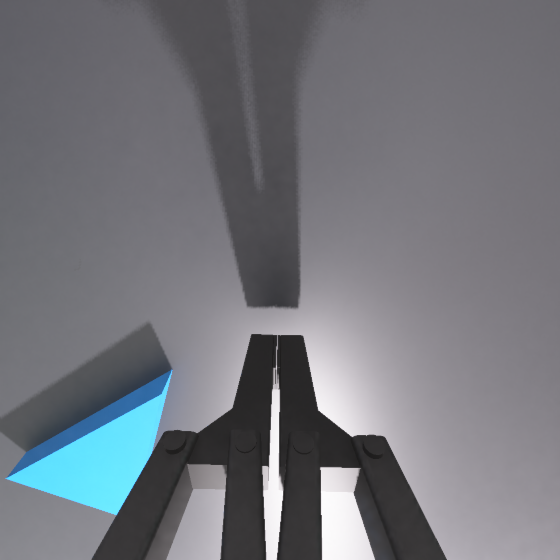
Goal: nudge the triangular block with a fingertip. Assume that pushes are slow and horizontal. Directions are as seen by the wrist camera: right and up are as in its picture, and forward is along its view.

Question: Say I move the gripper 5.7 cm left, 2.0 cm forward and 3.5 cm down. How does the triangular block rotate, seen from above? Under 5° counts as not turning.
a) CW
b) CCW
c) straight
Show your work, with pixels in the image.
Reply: The push goes from (277, 345) to (138, 420).
In the image, it goes mostly left.
The center of mass is at (104, 457). Projected to the push's height, it's at (102, 461).
The push's line passes above the center of mass.
Pushing left, above the center of mass, turns it counterclockwise.
Answer: b

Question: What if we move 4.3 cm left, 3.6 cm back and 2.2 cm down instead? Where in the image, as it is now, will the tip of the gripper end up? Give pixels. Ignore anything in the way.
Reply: (79, 481)

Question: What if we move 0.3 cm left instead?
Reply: (266, 345)

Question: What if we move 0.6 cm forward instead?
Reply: (277, 341)
